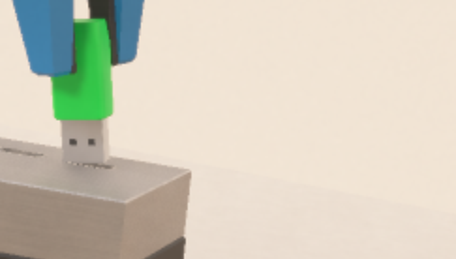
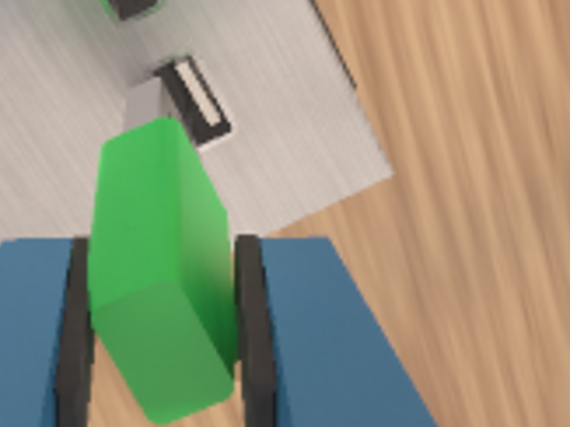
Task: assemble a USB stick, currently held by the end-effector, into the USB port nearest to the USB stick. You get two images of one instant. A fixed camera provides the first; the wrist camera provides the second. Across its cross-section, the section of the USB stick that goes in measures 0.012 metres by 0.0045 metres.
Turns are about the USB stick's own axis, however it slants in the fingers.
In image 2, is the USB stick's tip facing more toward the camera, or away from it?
away

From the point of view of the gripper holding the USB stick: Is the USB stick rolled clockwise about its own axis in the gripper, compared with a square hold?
no
